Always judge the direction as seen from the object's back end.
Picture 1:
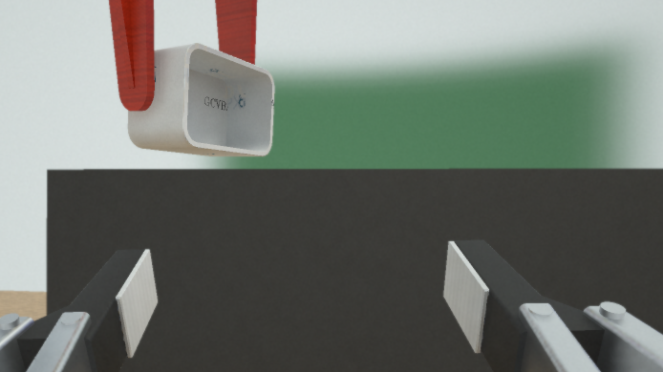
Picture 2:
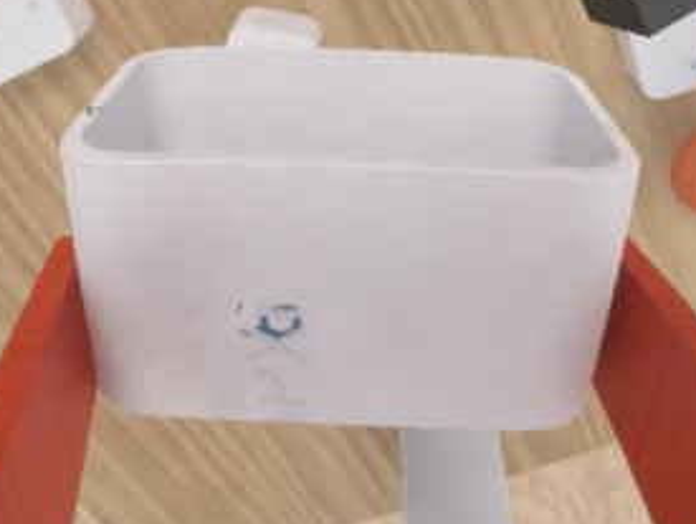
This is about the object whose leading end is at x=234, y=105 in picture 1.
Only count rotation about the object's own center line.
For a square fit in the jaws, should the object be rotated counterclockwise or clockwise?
clockwise
